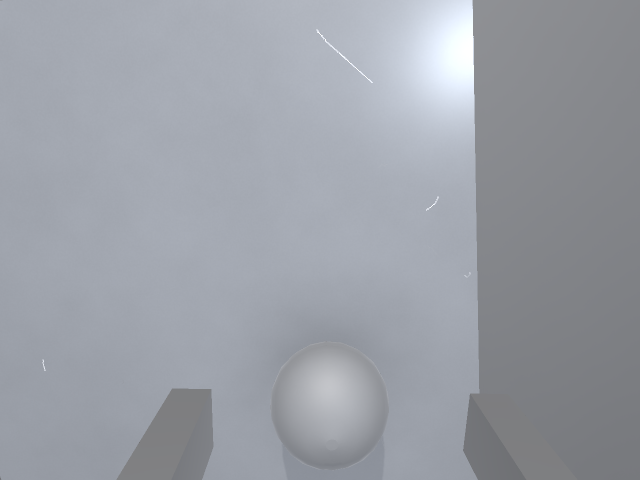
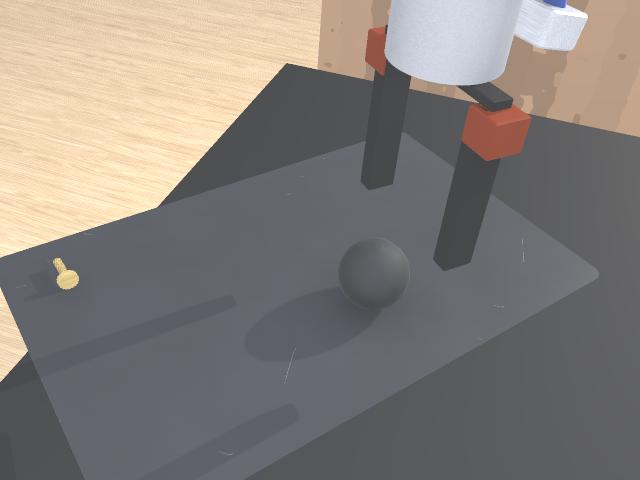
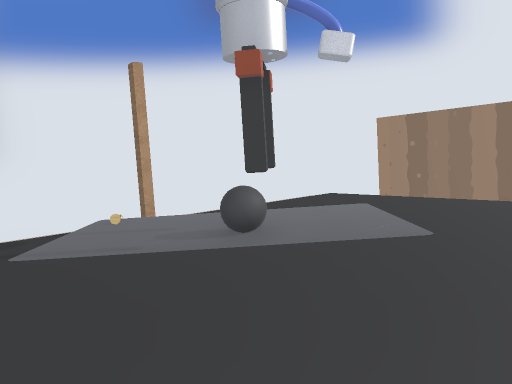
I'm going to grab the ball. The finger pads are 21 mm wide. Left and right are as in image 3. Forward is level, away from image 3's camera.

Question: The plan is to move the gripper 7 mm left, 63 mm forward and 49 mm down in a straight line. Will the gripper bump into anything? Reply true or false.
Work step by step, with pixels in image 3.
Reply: Path of the gripper's tip: [262, 170] to [258, 208]
Height above the table: 66 mm to 17 mm
After 37 mm, a finger hits the ball at [246, 191].
Answer: true
